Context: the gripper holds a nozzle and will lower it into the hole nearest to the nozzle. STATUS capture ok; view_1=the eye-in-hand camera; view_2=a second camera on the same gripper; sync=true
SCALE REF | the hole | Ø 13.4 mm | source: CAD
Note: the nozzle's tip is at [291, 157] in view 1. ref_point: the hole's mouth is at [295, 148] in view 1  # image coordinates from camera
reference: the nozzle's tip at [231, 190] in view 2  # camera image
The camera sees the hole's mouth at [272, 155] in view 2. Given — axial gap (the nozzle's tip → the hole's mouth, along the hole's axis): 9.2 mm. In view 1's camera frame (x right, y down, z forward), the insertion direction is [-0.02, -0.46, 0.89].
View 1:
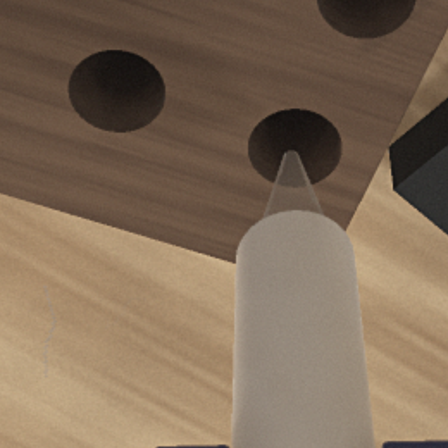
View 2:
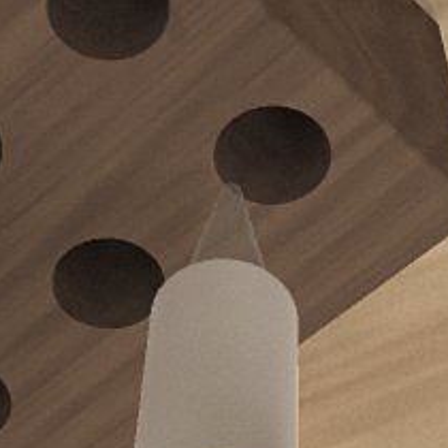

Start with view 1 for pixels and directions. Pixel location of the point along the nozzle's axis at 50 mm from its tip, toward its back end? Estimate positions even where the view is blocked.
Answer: [302, 423]
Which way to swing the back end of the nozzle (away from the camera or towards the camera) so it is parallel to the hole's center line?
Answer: away
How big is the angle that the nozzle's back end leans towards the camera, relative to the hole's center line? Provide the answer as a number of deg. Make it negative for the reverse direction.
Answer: 3
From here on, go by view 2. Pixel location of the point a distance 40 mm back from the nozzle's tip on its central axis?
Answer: [217, 441]
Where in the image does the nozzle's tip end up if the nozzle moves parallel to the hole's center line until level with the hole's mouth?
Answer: [231, 143]
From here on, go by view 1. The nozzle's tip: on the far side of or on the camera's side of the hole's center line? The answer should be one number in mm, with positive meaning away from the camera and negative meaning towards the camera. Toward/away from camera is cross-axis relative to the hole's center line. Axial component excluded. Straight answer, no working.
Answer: -4.9
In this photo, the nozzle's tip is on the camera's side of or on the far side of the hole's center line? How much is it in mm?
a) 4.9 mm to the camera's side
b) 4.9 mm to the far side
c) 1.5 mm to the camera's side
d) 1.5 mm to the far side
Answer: a
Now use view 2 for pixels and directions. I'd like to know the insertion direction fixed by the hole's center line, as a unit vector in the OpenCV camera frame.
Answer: [-0.01, -0.46, 0.89]
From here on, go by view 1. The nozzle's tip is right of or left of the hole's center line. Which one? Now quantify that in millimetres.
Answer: left, 0.5 mm
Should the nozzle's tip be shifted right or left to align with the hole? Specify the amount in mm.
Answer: right, 0.5 mm
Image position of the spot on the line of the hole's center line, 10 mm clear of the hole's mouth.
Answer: [295, 190]
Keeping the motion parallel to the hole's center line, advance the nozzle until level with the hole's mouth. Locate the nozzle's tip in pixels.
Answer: [291, 119]
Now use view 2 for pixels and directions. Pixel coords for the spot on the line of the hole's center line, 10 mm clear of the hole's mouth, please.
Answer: [275, 207]
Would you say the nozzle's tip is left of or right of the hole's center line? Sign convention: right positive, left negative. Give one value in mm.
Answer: -4.6
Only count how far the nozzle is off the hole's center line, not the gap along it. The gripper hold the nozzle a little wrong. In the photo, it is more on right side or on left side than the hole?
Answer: Left side
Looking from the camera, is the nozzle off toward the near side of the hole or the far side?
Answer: Near side
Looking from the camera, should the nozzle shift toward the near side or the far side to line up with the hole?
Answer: Far side
